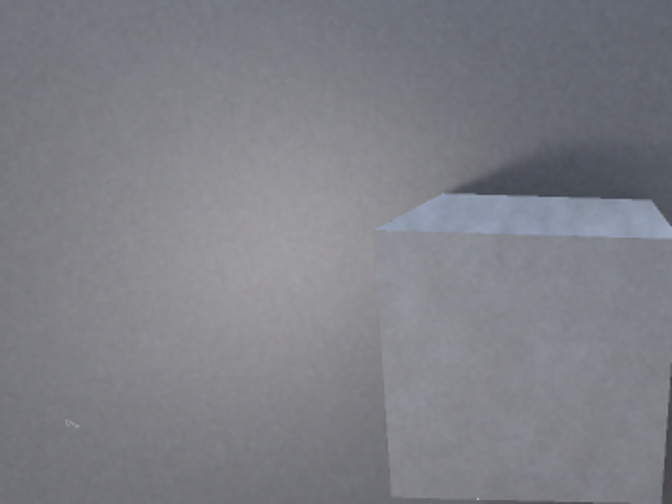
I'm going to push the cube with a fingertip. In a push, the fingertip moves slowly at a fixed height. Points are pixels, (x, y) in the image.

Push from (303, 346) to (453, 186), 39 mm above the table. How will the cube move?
It slides, and turns clockwise by about 30° (seen from above).
